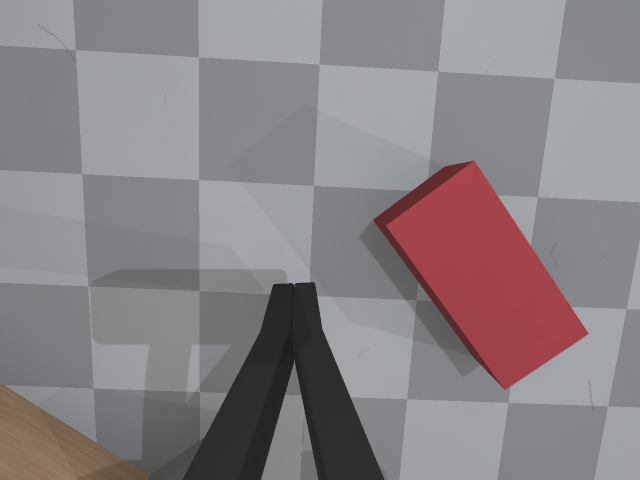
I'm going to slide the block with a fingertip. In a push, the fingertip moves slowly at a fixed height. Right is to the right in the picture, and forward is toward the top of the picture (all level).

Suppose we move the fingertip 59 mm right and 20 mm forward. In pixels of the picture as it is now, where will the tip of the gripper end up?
[434, 253]

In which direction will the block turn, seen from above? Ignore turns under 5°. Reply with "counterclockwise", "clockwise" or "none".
clockwise

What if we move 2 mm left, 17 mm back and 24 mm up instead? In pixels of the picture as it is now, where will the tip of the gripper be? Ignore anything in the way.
[287, 365]

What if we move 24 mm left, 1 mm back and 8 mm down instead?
[242, 296]

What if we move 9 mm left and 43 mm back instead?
[275, 393]

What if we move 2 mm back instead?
[295, 303]

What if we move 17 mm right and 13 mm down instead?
[332, 290]
